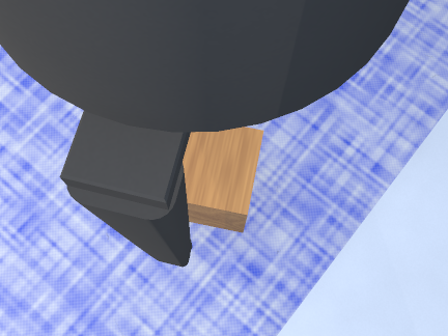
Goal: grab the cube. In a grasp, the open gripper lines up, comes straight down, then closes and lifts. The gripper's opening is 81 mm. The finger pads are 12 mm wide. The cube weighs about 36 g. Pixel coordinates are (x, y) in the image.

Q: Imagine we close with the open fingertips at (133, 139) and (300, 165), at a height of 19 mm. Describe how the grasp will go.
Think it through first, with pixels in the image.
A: Way in: clear.
The fingers overlap it by 20 mm from their tips.
Width at the pads: 39 mm
Once gripped, the pads press on it head-on.
Weight: about 36 g
Center of mass: (211, 175), 12 mm horizontally from the middle of where it's gripped
The pads can hold that.
Answer: It's held firmly, and lifts cleanly.
